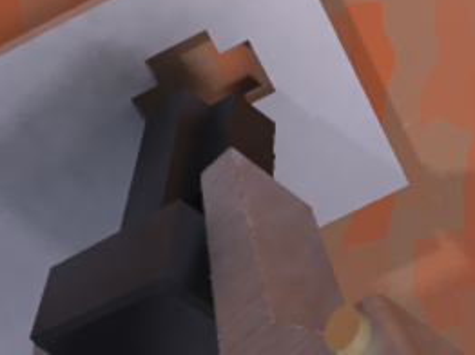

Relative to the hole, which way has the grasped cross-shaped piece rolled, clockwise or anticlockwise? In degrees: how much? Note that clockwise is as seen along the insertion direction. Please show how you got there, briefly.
Across its tip, its midline runs from [166, 99] to [255, 164]
Matched to the hole, that would run from [185, 91] to [236, 170]
So it's rolled about 22° anticlockwise
=> anticlockwise, 22 degrees
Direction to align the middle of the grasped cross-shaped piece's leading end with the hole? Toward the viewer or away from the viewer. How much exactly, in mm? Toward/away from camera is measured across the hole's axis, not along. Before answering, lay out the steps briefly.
Tip at [211, 132], hole at [203, 95]
Gap along the axis ≈ 11.0 mm
Pushed straight in, it lands at [201, 100]
Its miss has a component of 4.4 px away from the viewer
Scale that way ≈ 4.31 px/mm
Offset = 4.4 / 4.31 = 1.0 mm
=> toward, 1.0 mm
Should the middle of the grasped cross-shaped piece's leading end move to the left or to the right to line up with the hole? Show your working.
Tip at [211, 132], hole at [203, 95]
Gap along the axis ≈ 11.0 mm
Pushed straight in, it lands at [201, 100]
Its miss has a component of 3.5 px to the left
Scale that way ≈ 5.06 px/mm
Offset = 3.5 / 5.06 = 0.7 mm
=> right
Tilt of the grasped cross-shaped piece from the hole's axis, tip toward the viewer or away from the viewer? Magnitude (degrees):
toward, 11 degrees
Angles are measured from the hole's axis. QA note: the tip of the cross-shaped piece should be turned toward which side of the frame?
Left
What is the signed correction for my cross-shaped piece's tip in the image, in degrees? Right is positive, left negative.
-21°
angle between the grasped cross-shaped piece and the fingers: 19 degrees
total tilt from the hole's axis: 24 degrees
